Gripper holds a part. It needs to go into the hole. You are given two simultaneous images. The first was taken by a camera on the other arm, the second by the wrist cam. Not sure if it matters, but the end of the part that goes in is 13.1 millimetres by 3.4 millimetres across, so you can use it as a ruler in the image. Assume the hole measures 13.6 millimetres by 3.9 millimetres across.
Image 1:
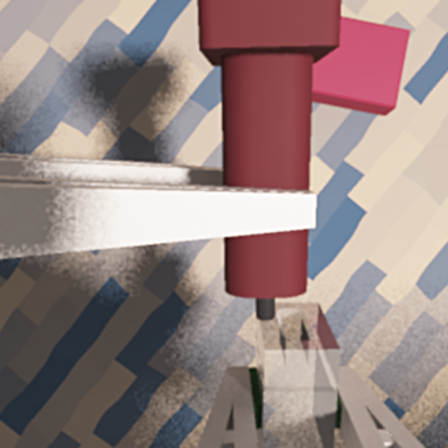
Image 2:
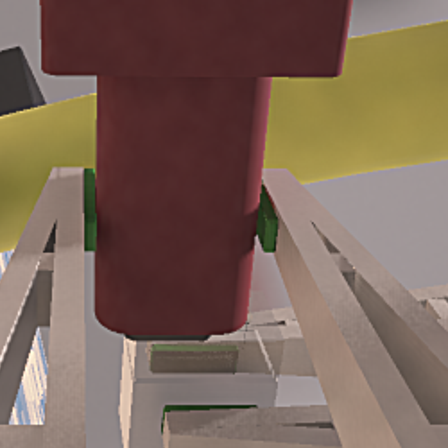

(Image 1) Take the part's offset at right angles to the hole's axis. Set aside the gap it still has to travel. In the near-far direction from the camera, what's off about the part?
It's too far from the camera.
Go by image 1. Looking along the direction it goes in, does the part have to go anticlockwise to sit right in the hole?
Yes
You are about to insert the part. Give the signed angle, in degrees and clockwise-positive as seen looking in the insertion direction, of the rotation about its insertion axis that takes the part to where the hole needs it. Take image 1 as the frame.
-3°
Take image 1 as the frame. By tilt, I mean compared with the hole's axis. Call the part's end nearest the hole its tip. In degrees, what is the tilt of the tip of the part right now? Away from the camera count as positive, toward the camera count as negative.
-2°
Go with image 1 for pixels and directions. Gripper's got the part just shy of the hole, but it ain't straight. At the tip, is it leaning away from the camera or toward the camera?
Toward
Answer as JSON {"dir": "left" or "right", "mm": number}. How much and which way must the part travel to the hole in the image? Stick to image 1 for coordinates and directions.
{"dir": "right", "mm": 5.4}
